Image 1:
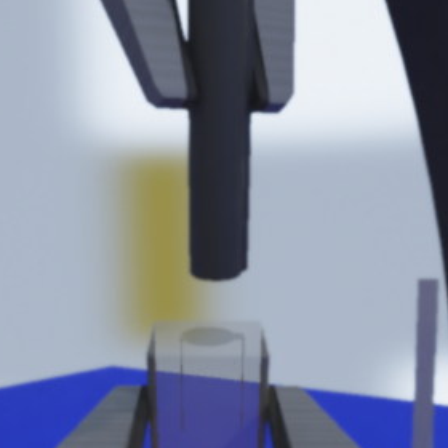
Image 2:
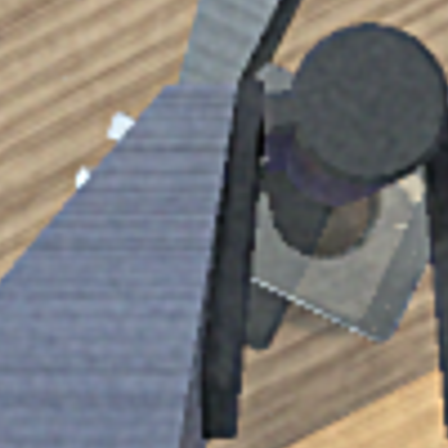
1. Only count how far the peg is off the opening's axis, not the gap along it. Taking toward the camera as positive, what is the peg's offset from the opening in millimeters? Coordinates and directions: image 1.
4.0 mm
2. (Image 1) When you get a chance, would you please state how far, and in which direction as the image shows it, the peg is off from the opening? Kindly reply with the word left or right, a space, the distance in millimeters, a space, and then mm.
right 1.4 mm
